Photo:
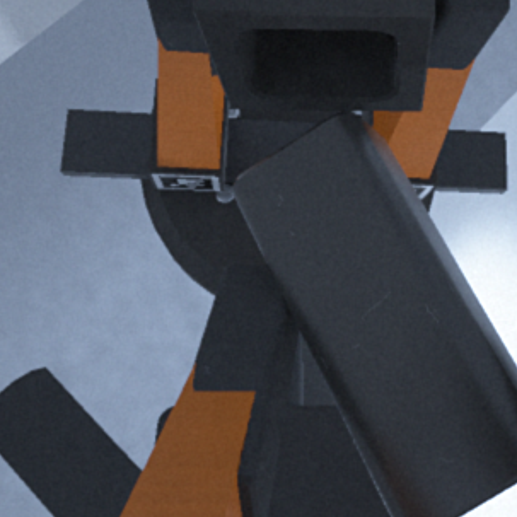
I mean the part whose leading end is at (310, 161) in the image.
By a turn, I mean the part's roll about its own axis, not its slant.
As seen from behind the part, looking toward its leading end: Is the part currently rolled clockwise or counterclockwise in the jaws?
Counterclockwise
